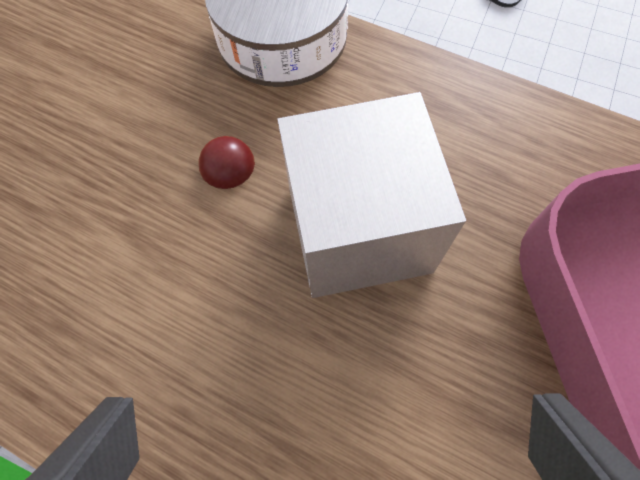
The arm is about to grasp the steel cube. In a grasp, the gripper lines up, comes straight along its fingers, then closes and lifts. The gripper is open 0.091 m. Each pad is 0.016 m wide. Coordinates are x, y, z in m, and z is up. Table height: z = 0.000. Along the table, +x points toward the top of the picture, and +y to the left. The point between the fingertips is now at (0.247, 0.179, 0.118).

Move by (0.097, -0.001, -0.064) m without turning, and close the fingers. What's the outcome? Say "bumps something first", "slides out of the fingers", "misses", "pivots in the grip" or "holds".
bumps something first

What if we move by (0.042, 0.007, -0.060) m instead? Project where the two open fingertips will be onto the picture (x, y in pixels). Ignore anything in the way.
(194, 312) and (432, 310)

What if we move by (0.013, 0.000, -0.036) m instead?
(186, 385) and (478, 382)

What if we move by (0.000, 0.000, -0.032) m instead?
(178, 429) and (487, 428)

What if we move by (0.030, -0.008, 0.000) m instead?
(186, 303) and (542, 299)

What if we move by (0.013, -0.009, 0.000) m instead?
(183, 371) and (560, 368)

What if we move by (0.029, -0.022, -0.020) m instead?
(253, 322) and (563, 319)

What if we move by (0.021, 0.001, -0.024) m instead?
(173, 353) and (482, 350)
